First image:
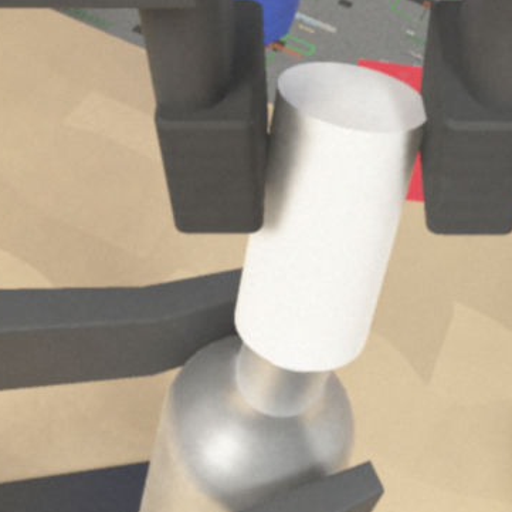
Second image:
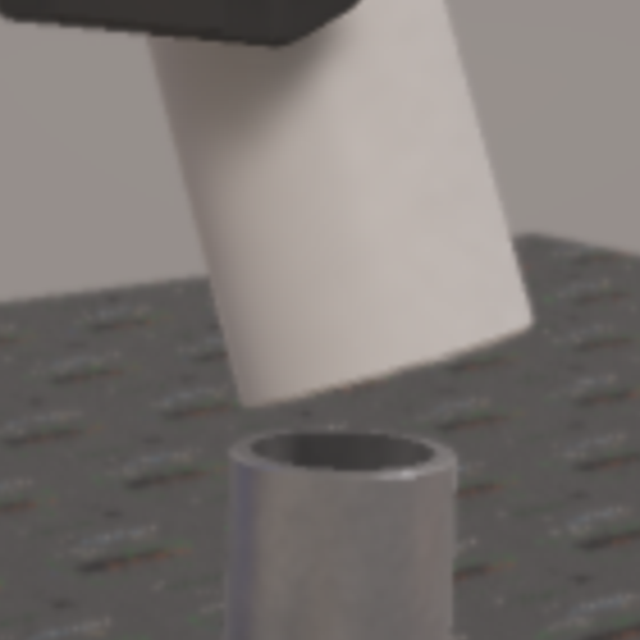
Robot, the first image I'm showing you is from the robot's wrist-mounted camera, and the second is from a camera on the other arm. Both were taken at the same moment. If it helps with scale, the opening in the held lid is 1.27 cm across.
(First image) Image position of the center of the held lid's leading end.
x=300, y=326
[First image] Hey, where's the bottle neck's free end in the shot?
x=298, y=327
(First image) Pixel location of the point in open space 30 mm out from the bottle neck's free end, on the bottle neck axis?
x=359, y=174
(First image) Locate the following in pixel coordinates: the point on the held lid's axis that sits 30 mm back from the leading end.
x=352, y=102
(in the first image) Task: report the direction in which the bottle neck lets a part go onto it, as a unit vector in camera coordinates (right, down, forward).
[-0.22, 0.63, 0.75]
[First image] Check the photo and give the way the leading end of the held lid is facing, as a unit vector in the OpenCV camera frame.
[-0.18, 0.84, 0.50]
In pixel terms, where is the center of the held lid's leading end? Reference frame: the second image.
x=388, y=367
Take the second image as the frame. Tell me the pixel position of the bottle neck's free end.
x=343, y=450
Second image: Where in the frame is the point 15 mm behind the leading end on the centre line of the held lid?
x=313, y=89
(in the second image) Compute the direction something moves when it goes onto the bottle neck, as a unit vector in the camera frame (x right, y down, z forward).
[-0.04, 1.00, -0.03]
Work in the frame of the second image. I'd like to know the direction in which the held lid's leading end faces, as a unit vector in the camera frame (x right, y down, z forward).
[0.26, 0.95, -0.15]
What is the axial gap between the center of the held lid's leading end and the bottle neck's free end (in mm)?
5 mm
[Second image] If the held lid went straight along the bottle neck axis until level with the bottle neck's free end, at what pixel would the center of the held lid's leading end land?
x=385, y=459
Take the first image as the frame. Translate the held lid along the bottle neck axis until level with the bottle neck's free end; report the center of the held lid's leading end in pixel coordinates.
x=292, y=346
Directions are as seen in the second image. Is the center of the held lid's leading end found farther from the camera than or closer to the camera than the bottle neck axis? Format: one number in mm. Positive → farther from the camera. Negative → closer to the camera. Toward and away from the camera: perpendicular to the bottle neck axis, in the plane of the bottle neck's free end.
-2
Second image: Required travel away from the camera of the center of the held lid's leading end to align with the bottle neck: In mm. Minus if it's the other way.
+2
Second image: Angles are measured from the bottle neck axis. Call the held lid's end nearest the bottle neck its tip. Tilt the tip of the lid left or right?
Left
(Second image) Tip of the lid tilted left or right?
Right
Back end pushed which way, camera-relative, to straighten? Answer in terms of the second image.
Toward the camera.
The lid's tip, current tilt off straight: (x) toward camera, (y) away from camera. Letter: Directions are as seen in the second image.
x
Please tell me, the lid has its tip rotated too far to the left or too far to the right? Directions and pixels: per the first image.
Too far to the right.
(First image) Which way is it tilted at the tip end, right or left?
right
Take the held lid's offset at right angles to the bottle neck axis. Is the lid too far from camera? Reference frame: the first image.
No
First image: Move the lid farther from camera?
Yes
